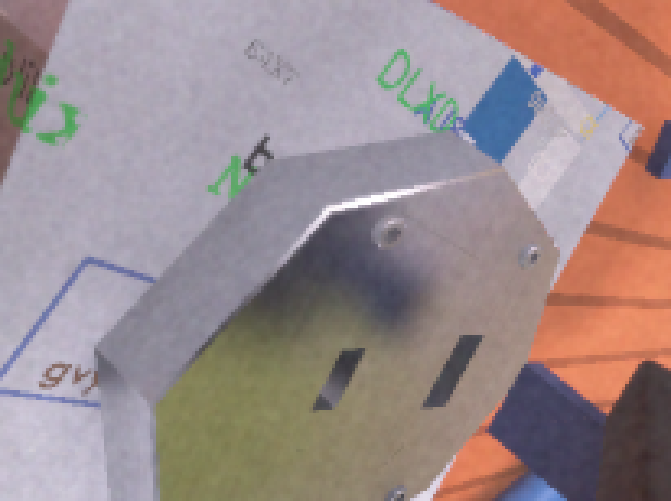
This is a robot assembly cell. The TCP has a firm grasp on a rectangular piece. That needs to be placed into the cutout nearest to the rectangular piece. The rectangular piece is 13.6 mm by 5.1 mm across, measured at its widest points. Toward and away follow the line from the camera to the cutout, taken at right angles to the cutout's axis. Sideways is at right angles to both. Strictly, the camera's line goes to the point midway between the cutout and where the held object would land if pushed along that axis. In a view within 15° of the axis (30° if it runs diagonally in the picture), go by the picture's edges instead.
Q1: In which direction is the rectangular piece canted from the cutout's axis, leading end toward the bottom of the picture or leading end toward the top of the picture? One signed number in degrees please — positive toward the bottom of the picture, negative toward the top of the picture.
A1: 0
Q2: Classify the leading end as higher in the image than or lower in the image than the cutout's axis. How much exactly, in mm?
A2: higher, 3.3 mm
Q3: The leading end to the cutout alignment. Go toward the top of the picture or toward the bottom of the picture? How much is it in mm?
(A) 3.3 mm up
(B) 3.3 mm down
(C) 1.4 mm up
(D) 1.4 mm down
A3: B
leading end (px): (513, 396)
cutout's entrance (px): (452, 371)
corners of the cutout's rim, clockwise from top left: (460, 335), (484, 335), (445, 405), (420, 409)
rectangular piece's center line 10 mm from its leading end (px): (556, 432)
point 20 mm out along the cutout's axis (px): (535, 441)
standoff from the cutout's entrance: 12.3 mm
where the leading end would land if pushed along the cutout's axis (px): (462, 355)
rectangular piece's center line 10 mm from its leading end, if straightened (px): (556, 432)
